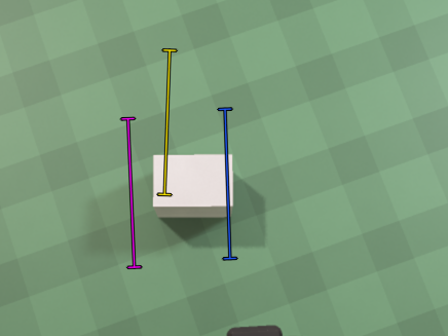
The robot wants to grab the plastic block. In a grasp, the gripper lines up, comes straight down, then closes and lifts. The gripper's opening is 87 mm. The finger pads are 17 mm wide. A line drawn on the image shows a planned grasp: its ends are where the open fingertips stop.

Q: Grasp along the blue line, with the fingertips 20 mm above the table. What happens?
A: It's held firmly, and lifts cleanly.
